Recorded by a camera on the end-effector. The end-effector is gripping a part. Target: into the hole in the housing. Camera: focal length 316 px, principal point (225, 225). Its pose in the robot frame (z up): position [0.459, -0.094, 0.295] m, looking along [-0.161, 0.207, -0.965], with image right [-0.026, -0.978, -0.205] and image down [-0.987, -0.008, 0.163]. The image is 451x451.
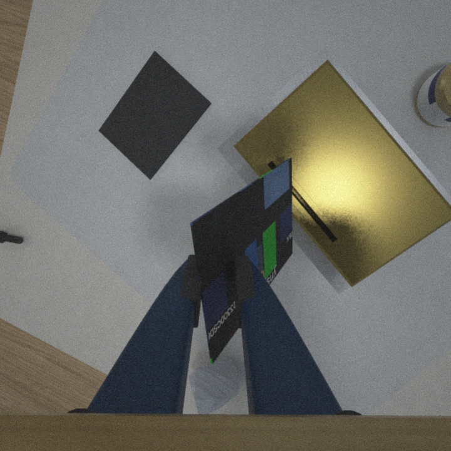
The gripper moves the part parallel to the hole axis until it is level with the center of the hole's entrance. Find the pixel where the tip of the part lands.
(291, 206)
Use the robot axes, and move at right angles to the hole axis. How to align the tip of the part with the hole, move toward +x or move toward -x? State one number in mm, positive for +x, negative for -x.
2.6
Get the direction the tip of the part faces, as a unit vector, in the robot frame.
[0.24, -0.32, -0.92]
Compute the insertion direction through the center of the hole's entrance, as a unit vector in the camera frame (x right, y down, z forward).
[0.21, -0.16, 0.97]
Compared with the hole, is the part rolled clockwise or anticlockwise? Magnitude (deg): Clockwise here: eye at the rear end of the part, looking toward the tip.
Clockwise, 41.0 degrees
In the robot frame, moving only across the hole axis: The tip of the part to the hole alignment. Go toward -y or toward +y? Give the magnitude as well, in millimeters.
-y, 5.8 mm
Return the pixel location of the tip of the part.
(291, 208)
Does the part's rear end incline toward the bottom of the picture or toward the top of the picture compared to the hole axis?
Down
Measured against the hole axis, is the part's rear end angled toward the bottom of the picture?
Yes
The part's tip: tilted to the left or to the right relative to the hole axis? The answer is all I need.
Right
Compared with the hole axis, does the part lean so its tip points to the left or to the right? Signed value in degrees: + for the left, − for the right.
-18.2
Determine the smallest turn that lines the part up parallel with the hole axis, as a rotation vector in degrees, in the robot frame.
[19, 14, 0]
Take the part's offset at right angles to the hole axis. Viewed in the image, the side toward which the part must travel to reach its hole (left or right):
Right
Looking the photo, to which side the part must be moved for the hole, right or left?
Right
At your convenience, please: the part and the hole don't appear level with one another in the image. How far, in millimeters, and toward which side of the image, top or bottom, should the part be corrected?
Toward the top, 2.8 mm
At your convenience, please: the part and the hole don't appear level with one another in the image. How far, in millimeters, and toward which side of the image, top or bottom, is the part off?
Toward the bottom, 2.8 mm
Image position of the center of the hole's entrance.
(302, 201)
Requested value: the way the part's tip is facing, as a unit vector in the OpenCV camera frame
[0.49, -0.39, 0.78]
